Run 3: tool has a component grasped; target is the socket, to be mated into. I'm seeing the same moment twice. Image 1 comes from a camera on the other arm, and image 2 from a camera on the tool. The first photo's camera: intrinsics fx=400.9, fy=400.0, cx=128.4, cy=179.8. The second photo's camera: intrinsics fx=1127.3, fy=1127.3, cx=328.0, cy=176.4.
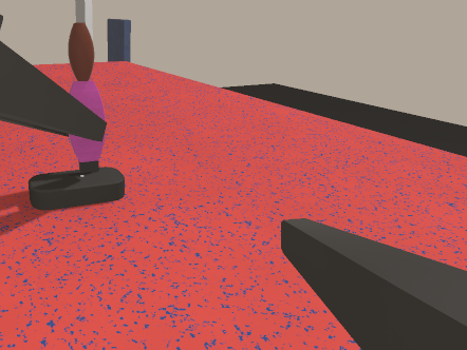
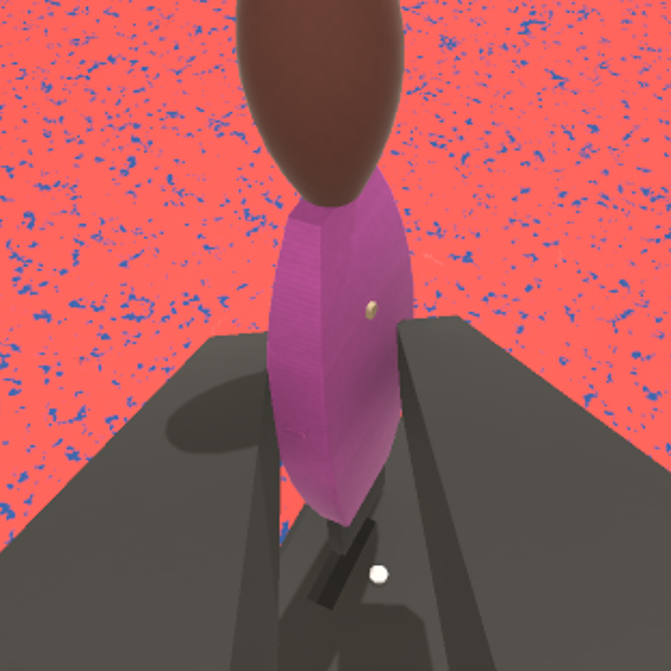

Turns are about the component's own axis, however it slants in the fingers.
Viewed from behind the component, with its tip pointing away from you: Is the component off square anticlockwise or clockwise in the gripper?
clockwise

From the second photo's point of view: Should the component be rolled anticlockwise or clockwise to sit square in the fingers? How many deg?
anticlockwise, 31 deg

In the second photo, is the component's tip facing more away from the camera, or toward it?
away
